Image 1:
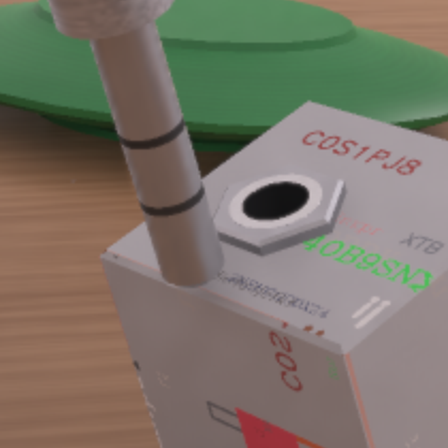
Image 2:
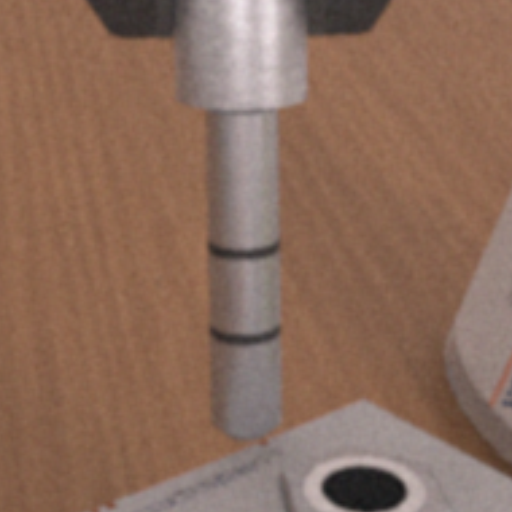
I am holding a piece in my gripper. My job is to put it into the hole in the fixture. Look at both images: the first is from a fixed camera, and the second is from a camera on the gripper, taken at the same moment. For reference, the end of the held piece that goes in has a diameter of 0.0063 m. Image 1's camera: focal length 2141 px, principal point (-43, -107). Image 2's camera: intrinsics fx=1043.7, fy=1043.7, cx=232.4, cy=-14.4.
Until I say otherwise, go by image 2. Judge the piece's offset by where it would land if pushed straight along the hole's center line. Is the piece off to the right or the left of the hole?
It's off to the left.
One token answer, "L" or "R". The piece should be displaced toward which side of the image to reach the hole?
R
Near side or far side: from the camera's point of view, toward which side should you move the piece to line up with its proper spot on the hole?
Near side
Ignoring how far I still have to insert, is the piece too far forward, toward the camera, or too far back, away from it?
It's too far back.
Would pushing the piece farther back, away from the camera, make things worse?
Yes
